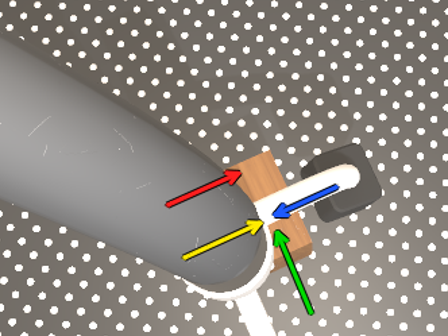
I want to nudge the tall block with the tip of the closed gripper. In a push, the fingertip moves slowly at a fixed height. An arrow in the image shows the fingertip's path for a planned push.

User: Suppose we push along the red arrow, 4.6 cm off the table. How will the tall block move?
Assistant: It slides, and turns clockwise by about 20° (seen from above).

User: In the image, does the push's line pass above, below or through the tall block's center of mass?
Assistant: Above it

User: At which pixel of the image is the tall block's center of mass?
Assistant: (269, 214)

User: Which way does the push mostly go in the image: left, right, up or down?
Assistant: right

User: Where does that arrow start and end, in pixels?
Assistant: From (168, 204) to (238, 173)
